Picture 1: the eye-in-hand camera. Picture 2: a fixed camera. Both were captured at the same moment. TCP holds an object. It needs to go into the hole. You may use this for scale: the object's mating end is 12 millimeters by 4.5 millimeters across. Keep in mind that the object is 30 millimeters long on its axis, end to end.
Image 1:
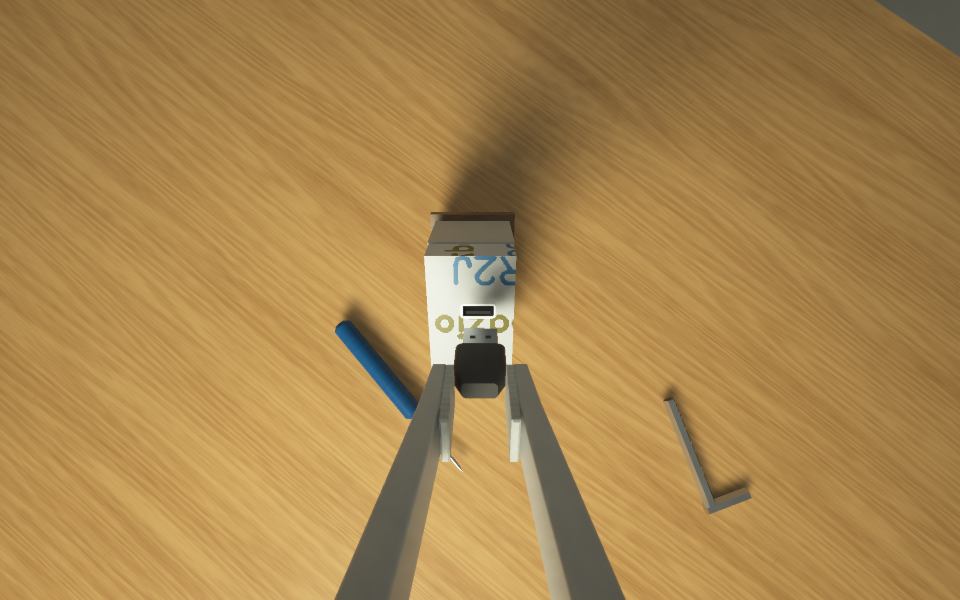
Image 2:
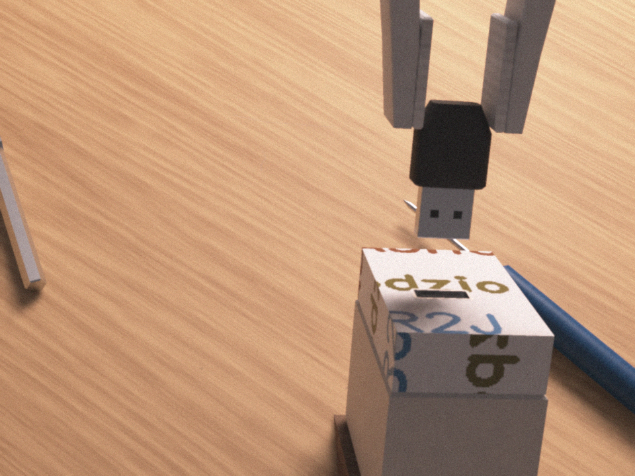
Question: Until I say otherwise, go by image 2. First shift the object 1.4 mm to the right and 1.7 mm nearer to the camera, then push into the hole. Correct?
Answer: Not yet. Swing the object's rear end 3.4° nearer to the camera, pivoting on its tip. Then make that move, and guide it straight in.
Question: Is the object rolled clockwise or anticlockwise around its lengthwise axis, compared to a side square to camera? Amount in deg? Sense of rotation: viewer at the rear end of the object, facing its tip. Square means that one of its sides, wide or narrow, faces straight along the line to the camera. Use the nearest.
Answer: 13.4° anticlockwise
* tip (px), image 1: [480, 333]
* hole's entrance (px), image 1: [478, 311]
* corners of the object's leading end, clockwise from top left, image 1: [464, 327], [497, 327], [497, 338], [464, 338]
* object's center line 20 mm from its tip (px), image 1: [480, 368]
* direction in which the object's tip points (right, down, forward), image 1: [0.01, -0.49, 0.87]
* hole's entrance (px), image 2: [441, 294]
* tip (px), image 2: [441, 236]
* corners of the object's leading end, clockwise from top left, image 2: [413, 232], [465, 235], [469, 240], [417, 237]
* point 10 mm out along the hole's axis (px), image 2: [446, 252]
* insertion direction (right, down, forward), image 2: [-0.07, 0.95, 0.31]
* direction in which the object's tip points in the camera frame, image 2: [-0.07, 0.96, 0.25]
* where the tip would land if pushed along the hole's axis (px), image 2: [435, 291]
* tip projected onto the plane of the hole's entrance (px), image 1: [480, 315]
